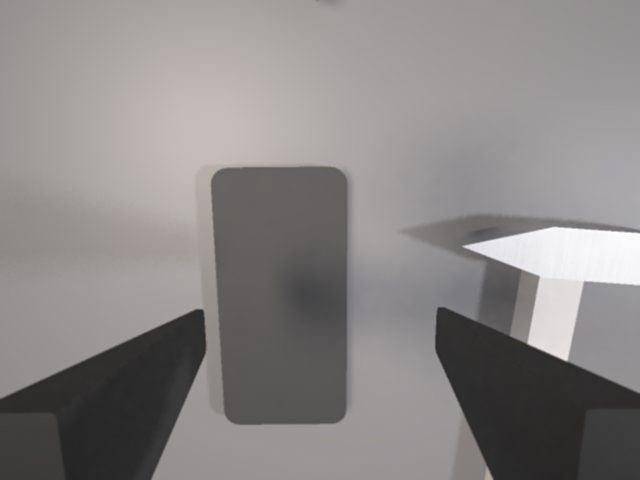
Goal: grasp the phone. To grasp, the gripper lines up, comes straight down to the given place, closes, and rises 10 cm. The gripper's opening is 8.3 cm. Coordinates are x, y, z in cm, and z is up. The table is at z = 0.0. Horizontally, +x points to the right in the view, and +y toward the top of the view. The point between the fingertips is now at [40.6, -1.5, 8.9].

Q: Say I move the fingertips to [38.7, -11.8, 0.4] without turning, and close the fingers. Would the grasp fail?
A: Yes
